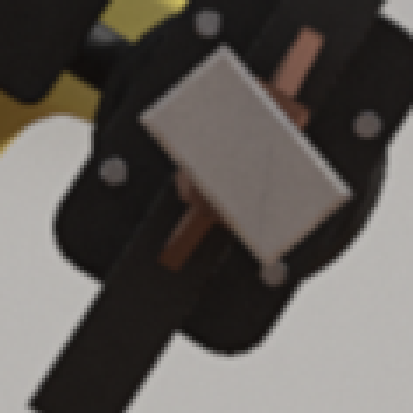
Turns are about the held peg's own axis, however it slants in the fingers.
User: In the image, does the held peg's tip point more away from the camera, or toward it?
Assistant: toward

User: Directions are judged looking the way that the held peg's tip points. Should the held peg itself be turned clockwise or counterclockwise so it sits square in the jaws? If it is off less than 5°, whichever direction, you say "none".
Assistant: clockwise

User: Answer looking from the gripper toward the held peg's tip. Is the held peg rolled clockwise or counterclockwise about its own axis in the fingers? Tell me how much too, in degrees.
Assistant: counterclockwise, 17°

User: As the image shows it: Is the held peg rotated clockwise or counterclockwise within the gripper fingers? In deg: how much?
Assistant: clockwise, 17°

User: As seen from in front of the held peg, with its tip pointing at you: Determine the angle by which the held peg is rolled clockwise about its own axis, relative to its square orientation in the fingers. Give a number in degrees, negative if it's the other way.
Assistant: 17
